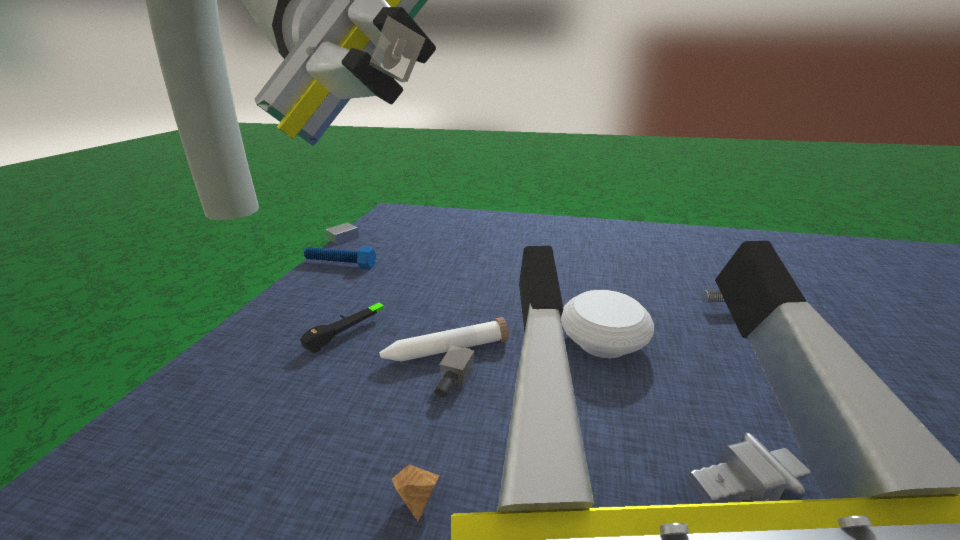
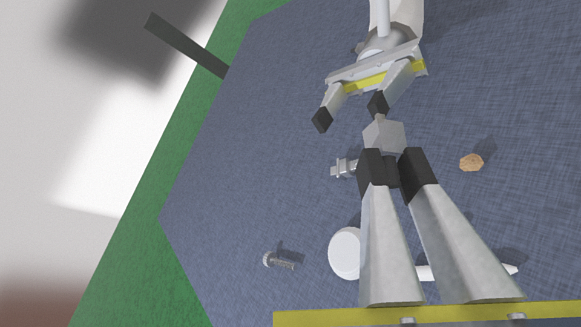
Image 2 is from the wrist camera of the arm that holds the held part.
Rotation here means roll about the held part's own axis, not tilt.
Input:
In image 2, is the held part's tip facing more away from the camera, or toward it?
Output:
away
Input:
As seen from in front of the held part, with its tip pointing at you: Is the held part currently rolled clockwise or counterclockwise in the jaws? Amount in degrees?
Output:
15.6° counterclockwise
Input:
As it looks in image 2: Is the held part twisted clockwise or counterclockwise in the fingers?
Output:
clockwise
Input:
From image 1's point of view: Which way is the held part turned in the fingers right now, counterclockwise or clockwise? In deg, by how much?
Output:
15.6° counterclockwise
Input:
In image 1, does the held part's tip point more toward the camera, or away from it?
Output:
toward
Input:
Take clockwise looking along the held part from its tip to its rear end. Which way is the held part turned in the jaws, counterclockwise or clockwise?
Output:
counterclockwise
